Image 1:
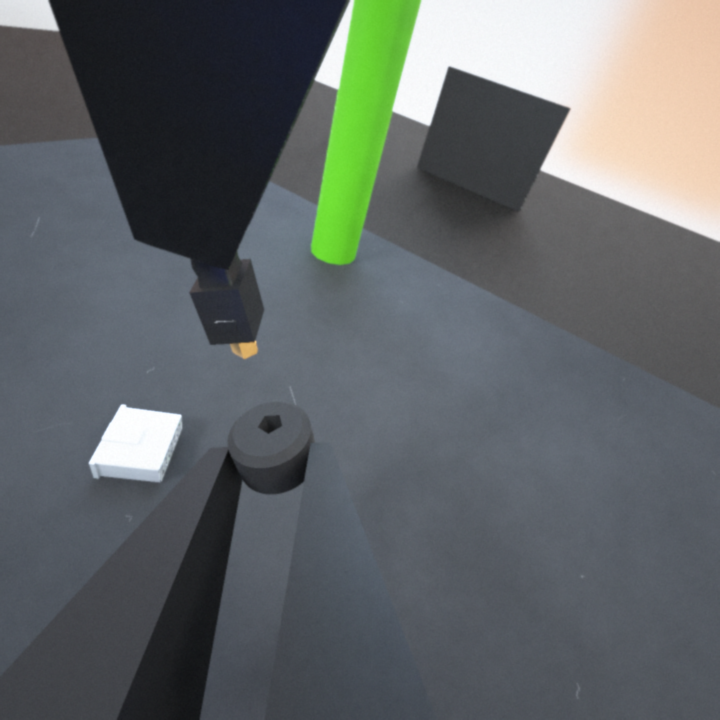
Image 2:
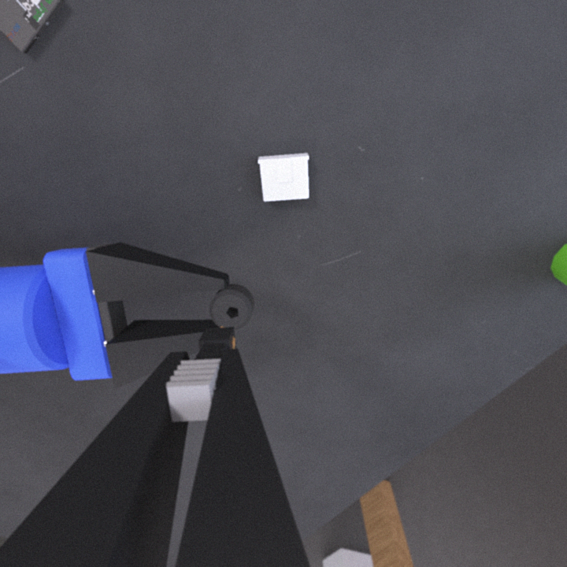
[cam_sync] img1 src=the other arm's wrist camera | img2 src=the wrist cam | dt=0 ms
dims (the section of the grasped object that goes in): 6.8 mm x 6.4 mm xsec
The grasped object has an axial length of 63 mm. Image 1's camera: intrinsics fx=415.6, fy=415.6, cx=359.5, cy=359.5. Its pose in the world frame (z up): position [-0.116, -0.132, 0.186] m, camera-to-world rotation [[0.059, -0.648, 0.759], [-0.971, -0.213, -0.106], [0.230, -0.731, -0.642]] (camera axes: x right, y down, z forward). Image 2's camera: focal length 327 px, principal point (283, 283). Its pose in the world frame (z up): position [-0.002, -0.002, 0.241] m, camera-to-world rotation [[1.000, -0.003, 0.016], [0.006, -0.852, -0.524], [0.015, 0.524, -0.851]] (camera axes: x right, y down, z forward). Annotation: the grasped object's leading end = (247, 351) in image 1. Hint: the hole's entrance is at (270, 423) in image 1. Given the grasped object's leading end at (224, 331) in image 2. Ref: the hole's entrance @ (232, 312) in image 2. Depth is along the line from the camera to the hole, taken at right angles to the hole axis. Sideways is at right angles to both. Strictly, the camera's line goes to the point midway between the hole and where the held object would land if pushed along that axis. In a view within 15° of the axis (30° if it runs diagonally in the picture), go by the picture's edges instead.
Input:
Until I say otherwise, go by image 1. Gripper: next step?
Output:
It's lined up and straight, so slide it straight in.
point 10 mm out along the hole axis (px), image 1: (263, 402)
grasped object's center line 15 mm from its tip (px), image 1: (231, 305)
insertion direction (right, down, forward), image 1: [0.07, 0.75, 0.66]
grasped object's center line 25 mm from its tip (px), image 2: (214, 352)
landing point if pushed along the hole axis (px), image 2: (233, 312)
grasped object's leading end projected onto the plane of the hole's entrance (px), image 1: (270, 422)
